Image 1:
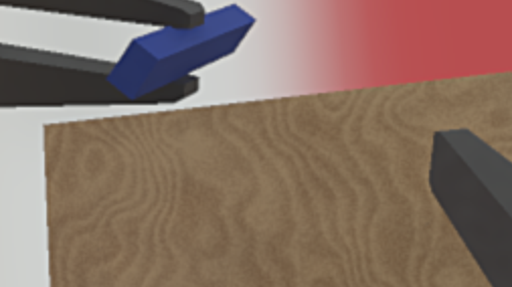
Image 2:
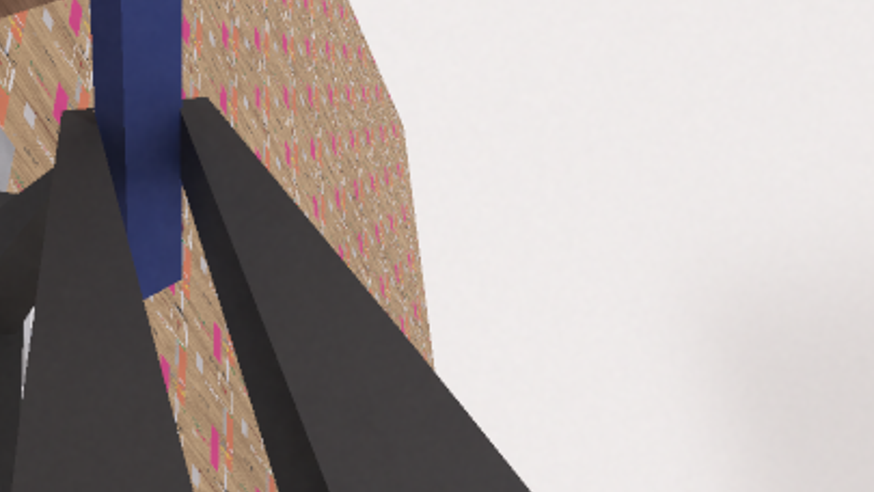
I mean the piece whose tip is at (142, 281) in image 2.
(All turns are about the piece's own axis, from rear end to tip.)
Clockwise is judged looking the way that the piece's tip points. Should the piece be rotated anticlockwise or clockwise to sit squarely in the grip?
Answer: Clockwise
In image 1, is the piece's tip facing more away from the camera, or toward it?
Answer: Toward
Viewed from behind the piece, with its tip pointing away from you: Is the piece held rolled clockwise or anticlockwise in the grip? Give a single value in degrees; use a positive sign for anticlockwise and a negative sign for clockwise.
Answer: 30
